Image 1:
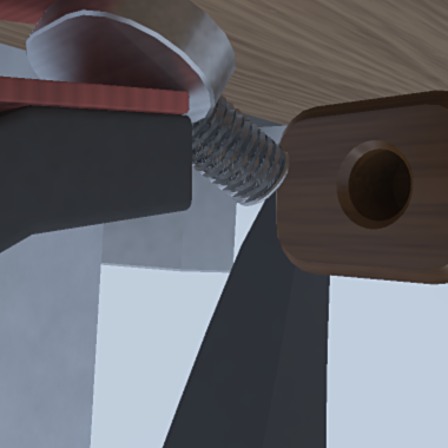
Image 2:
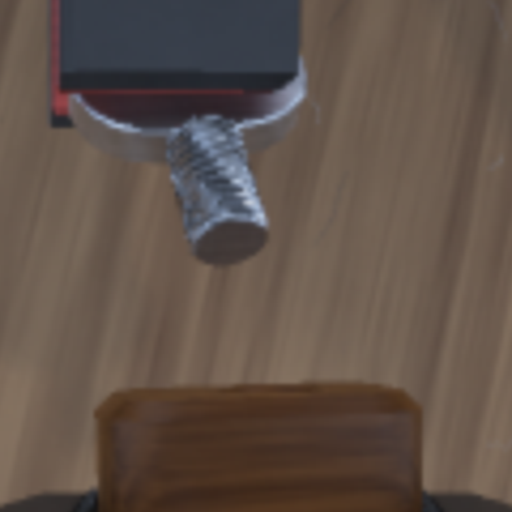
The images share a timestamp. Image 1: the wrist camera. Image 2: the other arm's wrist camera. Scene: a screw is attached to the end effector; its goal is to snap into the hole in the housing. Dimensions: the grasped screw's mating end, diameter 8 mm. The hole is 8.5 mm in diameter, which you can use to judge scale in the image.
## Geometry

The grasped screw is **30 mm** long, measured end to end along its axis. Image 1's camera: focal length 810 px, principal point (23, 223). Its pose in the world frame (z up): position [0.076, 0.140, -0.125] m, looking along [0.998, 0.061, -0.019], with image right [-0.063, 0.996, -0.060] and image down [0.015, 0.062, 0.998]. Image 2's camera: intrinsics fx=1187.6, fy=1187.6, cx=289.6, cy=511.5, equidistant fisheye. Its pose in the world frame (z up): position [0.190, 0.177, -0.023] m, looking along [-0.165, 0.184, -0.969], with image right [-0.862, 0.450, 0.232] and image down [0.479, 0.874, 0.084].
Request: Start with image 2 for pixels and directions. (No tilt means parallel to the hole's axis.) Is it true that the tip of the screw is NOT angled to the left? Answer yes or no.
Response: yes
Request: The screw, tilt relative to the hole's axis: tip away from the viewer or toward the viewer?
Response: toward
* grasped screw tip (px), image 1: (263, 178)
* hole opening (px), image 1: (373, 184)
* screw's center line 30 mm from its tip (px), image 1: (62, 9)
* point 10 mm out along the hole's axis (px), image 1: (313, 184)
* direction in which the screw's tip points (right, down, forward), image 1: [0.77, 0.55, 0.33]
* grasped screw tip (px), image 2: (230, 243)
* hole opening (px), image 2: (270, 389)
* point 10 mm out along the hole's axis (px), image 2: (268, 284)
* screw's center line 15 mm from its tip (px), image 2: (199, 128)
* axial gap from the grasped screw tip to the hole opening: 14.0 mm
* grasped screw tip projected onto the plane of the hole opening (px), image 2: (233, 390)
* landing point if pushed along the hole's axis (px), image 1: (348, 180)
